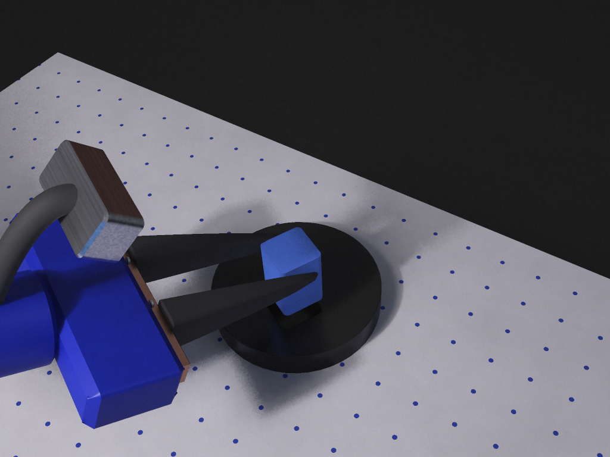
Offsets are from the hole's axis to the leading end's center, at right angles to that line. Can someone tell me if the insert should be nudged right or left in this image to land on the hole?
It should be nudged left.
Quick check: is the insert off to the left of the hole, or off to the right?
It's off to the right.
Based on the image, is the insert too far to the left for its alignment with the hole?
No
